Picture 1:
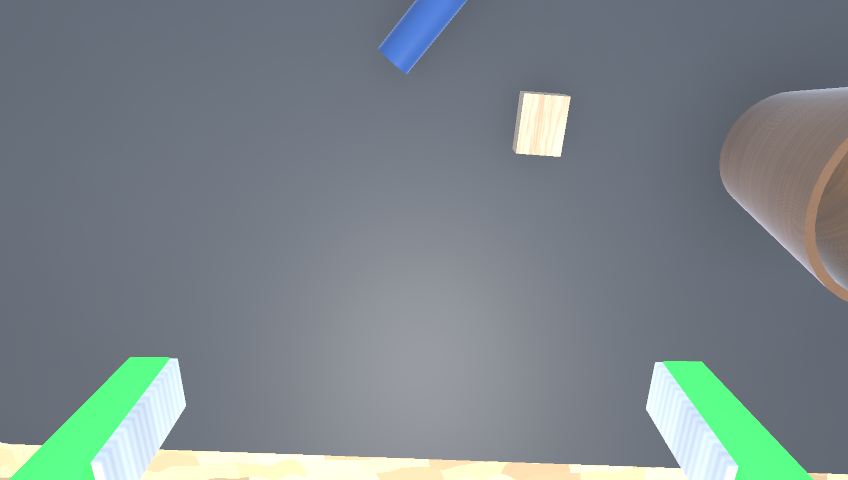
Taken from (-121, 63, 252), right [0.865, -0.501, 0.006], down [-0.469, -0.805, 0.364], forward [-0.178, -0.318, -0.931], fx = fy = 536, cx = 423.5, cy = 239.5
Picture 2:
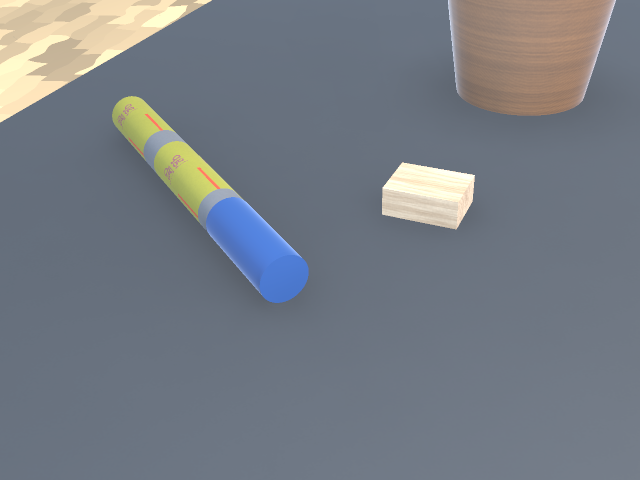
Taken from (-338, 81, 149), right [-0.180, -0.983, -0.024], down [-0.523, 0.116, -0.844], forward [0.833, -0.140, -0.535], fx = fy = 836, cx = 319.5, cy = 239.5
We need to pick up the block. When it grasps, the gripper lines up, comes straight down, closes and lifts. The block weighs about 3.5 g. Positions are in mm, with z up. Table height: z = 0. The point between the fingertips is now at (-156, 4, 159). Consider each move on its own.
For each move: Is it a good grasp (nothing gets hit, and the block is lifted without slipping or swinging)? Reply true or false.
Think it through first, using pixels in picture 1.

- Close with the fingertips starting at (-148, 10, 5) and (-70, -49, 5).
Open fingertips: (427, 165) and (628, 190)
Their height above the table: 5 mm
Way in: a finger hits the cup at (805, 243).
Answer: false

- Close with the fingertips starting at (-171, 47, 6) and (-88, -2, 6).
Open fingertips: (342, 121) and (555, 123)
Their height above the table: 6 mm
Way in: a finger hits the block at (559, 112).
Answer: false

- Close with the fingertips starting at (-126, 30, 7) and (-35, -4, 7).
Open fingertips: (447, 105) and (666, 66)
Their height above the table: 7 mm
Way in: clear.
The fingers overlap it by 3 mm from their tips.
They meet a corner or a slope.
That's too steep for friction to hold.
Answer: false
